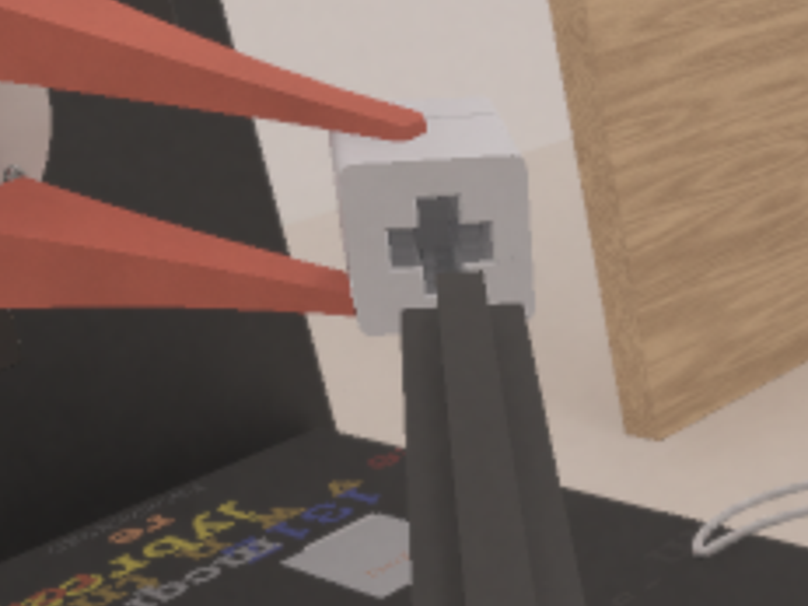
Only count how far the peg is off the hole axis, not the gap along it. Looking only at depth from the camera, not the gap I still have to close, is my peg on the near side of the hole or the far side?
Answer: It's on the near side.
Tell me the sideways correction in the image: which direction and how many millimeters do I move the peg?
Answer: Right, 0.9 mm
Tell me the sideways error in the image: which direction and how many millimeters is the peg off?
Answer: Left, 0.9 mm
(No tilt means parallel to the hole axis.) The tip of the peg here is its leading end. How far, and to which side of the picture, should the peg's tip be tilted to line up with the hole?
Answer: 5° to the left
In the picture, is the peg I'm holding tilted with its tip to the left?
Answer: No
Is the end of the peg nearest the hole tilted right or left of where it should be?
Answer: right
